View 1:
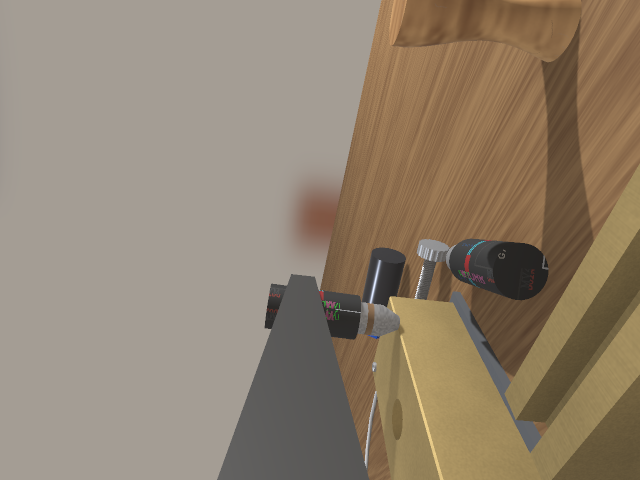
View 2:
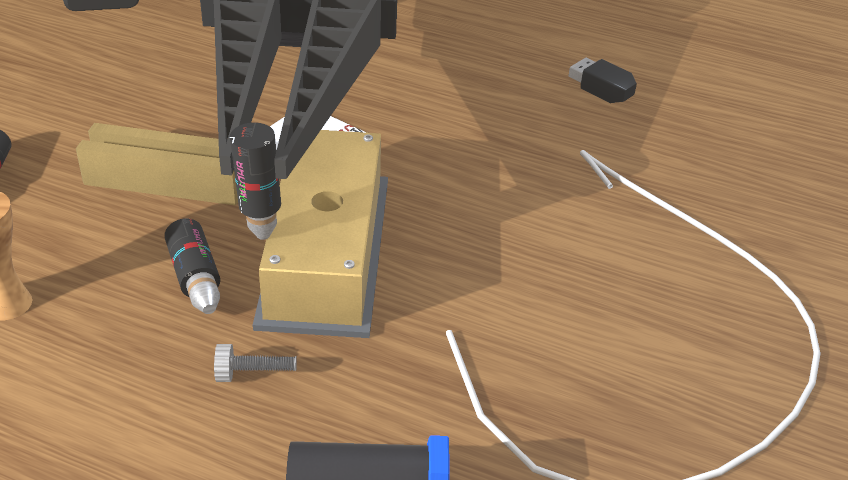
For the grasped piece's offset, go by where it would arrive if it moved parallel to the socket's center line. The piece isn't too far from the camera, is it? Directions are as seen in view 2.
No, it isn't.

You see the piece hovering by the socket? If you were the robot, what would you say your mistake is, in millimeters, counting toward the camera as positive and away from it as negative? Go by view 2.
+20 mm

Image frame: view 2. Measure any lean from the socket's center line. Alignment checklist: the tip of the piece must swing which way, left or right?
left

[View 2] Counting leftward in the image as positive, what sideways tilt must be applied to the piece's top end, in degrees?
-2°

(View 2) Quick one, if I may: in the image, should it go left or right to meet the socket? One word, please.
right

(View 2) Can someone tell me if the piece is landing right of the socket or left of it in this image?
It's landing left of it.

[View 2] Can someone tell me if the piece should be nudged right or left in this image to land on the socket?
It should be nudged right.
